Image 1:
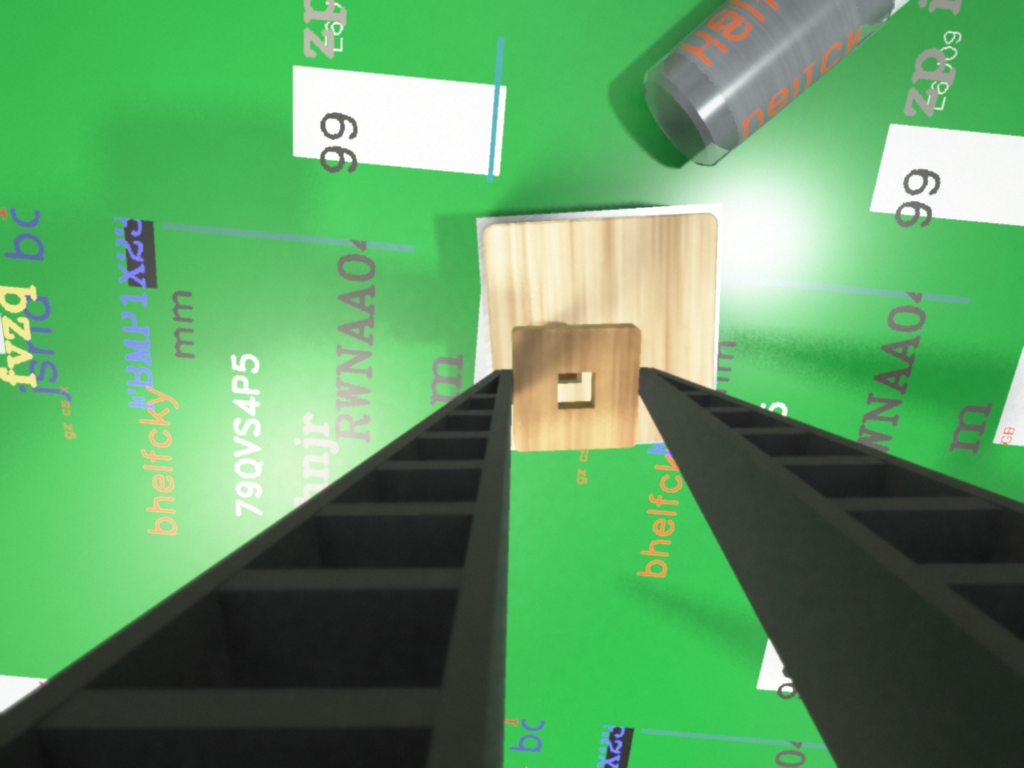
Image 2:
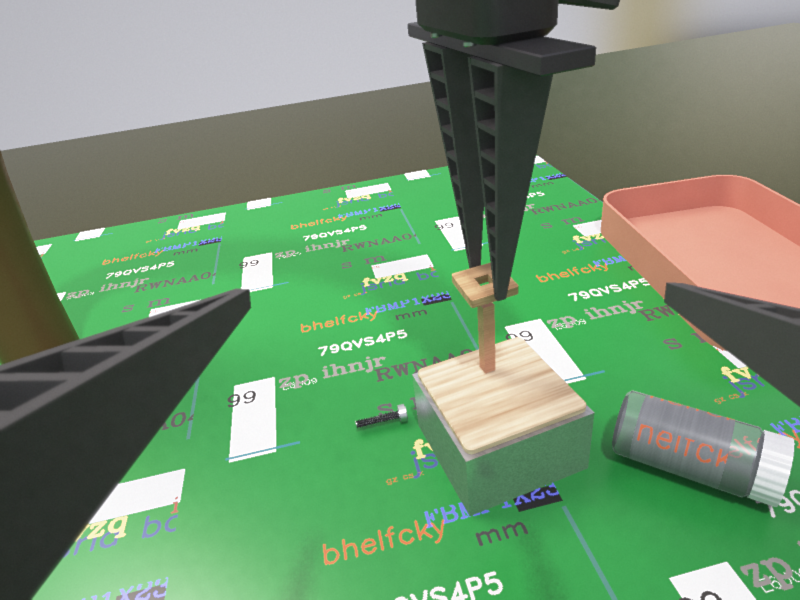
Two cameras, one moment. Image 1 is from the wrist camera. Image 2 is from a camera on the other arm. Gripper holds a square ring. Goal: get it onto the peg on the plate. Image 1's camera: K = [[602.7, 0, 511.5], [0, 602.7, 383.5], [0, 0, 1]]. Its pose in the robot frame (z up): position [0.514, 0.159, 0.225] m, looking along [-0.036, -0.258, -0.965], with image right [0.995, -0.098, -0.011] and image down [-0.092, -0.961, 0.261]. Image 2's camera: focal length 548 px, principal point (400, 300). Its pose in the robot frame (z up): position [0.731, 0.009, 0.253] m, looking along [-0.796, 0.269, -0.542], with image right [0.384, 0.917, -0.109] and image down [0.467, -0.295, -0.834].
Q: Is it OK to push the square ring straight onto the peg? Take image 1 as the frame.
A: No. Tilt the square ring's back end 4 degrees left, pivoting on its leading end. Twist it 2 degrees counterclockwise, as seen from its back end. Shift the square ring 1 mm up in the image. Then guide it straight on.
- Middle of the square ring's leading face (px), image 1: (573, 384)
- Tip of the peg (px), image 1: (567, 370)
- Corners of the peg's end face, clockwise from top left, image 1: (557, 362), (576, 361), (576, 379), (558, 380)
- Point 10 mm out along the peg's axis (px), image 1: (571, 382)
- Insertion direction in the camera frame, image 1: [0.01, -0.26, 0.97]
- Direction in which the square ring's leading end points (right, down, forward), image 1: [-0.06, -0.29, 0.96]
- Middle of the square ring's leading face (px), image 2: (484, 287)
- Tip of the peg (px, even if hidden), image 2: (485, 301)
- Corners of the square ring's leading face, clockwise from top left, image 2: (451, 281), (495, 268), (519, 294), (471, 308)
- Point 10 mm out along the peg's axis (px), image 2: (485, 285)
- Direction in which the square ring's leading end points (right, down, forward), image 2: [0.12, 0.79, 0.60]
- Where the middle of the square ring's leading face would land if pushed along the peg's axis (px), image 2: (484, 302)
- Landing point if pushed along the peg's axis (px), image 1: (569, 373)
